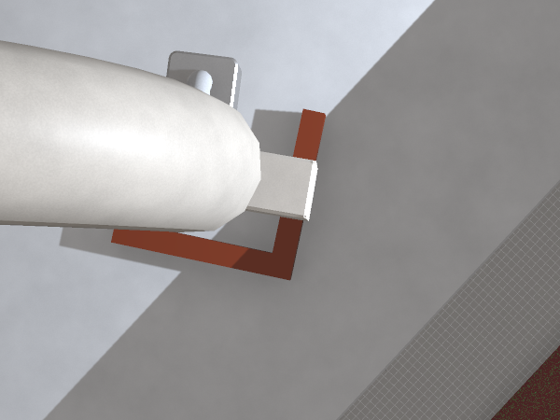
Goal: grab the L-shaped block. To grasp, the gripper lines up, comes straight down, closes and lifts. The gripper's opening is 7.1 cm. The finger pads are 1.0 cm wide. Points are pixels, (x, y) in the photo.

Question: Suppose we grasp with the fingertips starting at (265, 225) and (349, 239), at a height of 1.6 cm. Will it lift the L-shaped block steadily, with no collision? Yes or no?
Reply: Yes
